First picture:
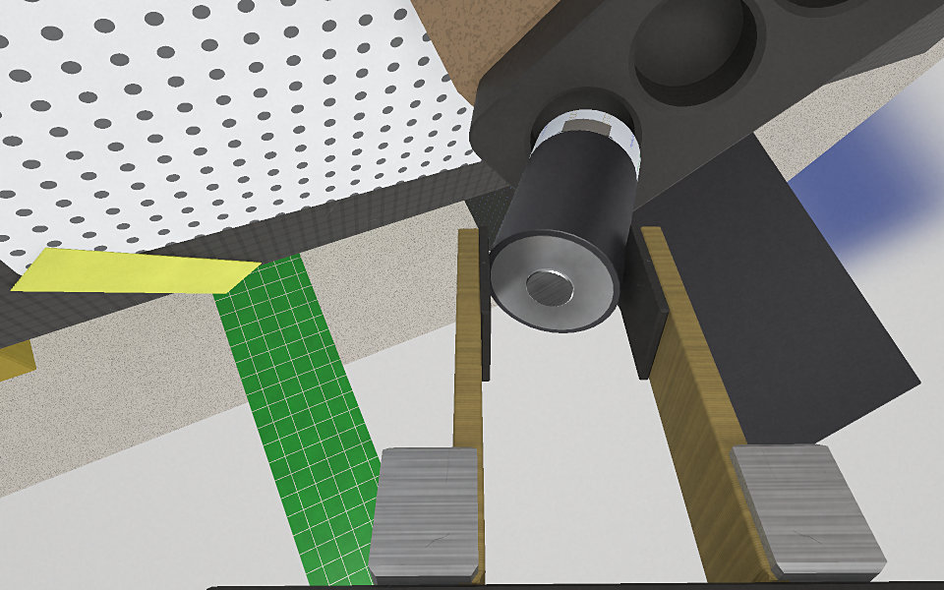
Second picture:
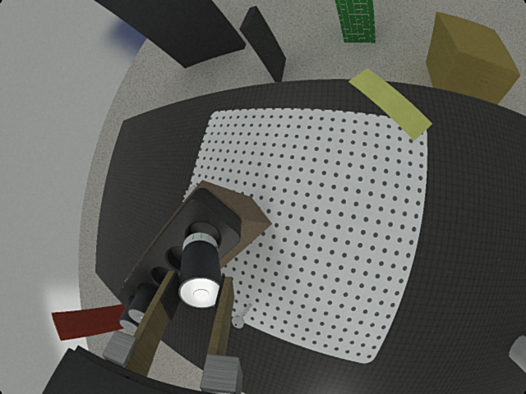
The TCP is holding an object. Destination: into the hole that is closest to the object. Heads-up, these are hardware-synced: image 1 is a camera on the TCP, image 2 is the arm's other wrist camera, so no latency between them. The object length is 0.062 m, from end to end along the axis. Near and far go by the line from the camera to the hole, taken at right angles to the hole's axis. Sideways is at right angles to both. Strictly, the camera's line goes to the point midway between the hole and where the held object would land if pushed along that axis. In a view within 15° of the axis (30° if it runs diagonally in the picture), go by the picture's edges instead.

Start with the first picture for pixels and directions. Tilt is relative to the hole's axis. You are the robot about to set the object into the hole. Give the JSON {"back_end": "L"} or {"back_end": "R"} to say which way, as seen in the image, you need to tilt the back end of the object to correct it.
{"back_end": "R"}

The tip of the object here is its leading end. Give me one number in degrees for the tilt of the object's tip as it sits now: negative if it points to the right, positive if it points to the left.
-11°

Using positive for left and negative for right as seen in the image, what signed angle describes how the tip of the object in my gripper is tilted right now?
-11°

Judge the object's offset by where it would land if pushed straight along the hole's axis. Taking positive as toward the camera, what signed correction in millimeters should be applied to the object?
-2.0 mm

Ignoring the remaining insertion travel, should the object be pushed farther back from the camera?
Yes.

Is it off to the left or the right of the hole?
right
